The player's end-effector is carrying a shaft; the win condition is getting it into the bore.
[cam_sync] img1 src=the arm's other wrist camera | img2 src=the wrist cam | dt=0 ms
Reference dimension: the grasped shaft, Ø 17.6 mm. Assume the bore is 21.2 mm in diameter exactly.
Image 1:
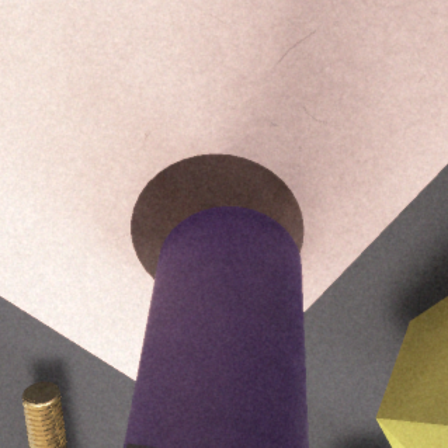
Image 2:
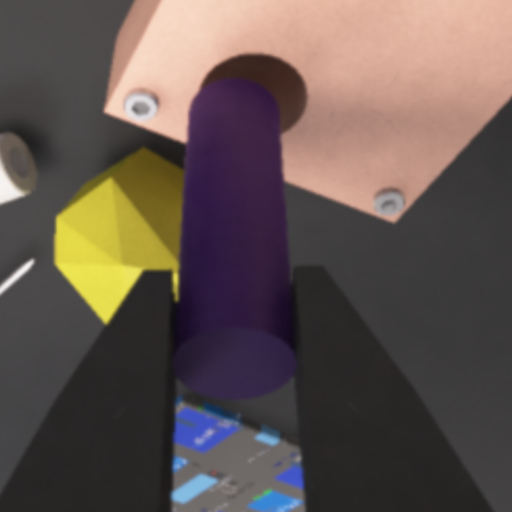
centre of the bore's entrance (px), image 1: (217, 231)
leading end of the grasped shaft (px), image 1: (230, 269)
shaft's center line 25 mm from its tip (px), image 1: (219, 408)
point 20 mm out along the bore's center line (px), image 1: (207, 329)
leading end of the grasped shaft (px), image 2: (233, 115)
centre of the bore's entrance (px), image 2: (252, 99)
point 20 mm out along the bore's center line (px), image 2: (256, 168)
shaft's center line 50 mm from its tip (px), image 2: (234, 325)
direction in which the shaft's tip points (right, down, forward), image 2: [-0.01, -0.69, 0.73]
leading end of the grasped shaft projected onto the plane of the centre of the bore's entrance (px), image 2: (233, 109)
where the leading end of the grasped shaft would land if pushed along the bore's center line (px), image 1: (230, 260)
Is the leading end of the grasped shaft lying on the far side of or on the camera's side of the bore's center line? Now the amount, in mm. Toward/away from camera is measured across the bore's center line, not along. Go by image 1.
far side, 3.9 mm
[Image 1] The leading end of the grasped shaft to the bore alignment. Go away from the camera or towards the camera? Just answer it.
towards
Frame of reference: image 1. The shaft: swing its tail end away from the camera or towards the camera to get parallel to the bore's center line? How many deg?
towards, 1°
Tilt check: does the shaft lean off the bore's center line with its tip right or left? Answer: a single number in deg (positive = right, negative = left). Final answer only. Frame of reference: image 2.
1
